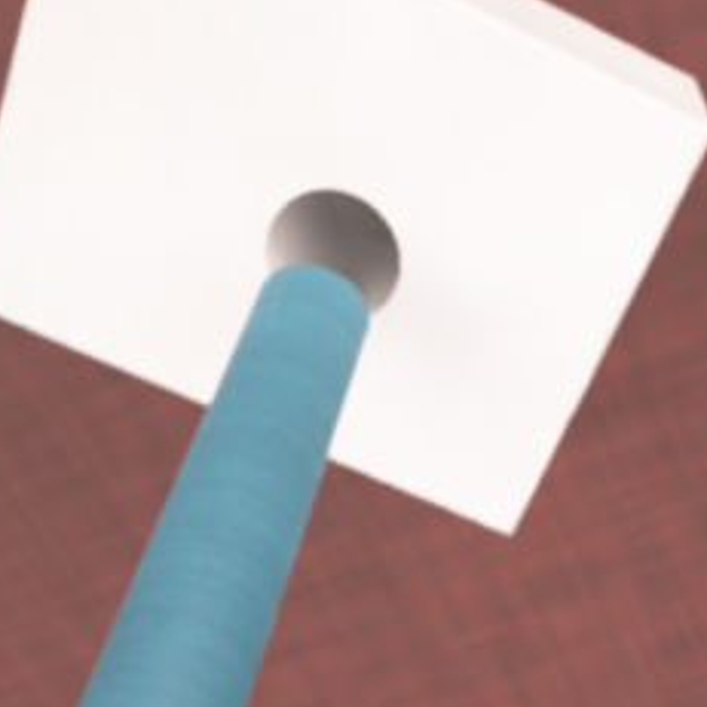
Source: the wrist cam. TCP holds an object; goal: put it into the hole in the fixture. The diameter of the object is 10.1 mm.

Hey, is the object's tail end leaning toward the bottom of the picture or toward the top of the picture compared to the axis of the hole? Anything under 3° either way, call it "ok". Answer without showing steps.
down
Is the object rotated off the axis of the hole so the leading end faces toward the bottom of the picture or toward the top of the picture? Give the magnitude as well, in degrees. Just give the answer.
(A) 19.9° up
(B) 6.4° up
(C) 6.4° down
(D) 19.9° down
A
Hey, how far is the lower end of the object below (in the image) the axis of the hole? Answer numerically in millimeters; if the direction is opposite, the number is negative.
+1.8
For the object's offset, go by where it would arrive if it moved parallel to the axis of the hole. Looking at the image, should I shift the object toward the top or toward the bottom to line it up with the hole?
Shift it toward the top of the image.
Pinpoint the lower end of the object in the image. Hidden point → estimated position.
(317, 302)
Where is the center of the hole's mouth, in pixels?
(333, 258)
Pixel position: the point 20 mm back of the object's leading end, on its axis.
(259, 455)
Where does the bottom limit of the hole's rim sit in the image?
(339, 324)
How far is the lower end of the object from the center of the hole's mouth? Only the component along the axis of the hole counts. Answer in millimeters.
8.3 mm
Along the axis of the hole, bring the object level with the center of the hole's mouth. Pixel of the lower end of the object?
(334, 277)
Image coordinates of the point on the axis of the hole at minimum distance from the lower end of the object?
(315, 282)
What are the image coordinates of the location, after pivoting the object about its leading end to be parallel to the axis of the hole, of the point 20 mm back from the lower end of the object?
(264, 379)
